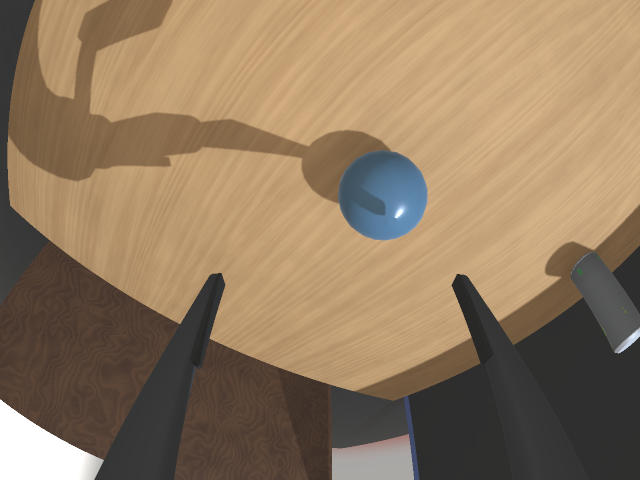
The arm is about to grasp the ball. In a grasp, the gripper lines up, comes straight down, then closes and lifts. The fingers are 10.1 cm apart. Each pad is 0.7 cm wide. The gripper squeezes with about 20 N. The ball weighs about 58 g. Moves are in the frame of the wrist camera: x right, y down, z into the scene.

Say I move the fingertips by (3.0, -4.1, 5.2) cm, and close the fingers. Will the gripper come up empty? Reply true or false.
false
